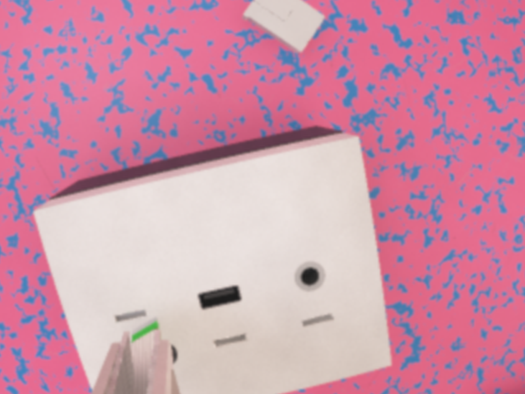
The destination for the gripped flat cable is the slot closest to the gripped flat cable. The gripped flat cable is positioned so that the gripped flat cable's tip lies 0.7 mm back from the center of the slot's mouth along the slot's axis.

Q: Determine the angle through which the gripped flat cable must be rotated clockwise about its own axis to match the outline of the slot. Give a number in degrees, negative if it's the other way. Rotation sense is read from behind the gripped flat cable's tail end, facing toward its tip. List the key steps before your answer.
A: Across its tip, its midline runs from (133, 332) to (157, 317)
Matched to the slot, that would run from (131, 328) to (159, 321)
So it's rolled about 17° counterclockwise
So: 17
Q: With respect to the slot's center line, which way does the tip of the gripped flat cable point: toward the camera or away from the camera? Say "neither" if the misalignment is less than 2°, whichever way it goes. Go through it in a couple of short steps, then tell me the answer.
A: If it were straight, the gripped flat cable would be seen about 25° from end-on
It's seen about 20° from end-on
Its tail end leans 25 - 20 = 5° toward the camera, so its tip points away from the camera
So: away
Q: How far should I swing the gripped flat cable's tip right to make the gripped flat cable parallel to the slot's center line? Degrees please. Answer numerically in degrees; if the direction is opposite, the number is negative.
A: 4
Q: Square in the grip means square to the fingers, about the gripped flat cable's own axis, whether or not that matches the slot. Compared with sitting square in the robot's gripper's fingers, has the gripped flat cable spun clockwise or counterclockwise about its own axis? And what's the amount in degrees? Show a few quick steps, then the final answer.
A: Across its tip, its midline runs from (133, 332) to (157, 317)
Square in the fingers, that would run from (130, 326) to (159, 323)
So it's rolled about 27° counterclockwise
So: counterclockwise, 27°
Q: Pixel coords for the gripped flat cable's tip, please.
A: (145, 325)
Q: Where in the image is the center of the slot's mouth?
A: (130, 316)
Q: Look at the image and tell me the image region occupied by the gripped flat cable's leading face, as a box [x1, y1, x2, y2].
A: [132, 316, 158, 333]
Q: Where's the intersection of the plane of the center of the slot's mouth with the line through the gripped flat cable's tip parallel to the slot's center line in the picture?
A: (145, 324)
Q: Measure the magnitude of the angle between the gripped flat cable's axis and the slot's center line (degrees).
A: 7°
